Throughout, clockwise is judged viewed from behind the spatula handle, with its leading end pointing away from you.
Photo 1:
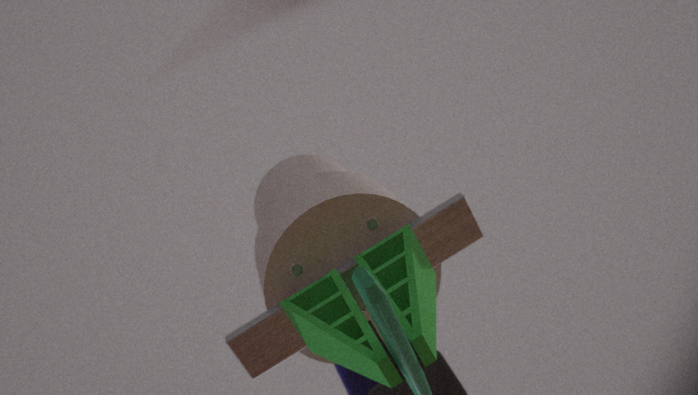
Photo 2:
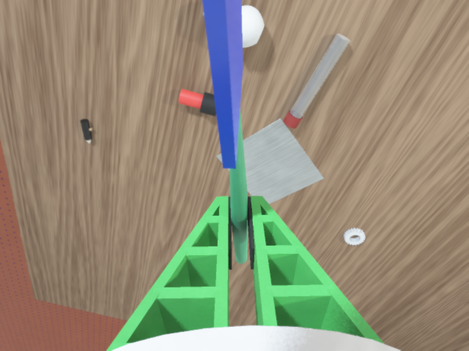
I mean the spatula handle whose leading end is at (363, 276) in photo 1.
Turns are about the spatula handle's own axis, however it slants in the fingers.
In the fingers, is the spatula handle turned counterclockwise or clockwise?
Clockwise
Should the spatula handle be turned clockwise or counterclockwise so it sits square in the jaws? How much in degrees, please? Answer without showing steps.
Counterclockwise, 4.3°
